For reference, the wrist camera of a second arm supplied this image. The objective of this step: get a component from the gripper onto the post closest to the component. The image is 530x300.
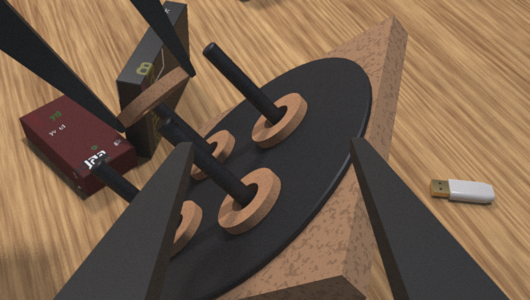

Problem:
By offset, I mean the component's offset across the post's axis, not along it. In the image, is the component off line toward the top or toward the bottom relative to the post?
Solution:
Toward the top
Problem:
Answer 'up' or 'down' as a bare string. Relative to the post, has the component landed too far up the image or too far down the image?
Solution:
up
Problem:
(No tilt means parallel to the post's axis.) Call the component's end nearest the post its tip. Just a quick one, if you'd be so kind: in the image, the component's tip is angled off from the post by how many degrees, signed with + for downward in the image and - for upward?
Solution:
+8°
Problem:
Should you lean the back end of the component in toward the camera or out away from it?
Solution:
toward
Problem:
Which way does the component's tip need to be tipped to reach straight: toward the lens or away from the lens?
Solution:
Away from the lens, by 16°.
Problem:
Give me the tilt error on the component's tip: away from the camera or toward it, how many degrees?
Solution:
Toward the camera, 16°
